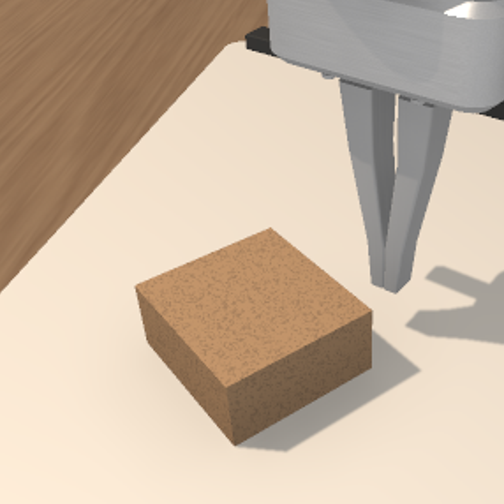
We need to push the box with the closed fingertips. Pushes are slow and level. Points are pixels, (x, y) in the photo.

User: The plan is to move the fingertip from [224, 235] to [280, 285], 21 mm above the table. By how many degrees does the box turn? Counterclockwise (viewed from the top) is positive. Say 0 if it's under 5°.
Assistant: -23
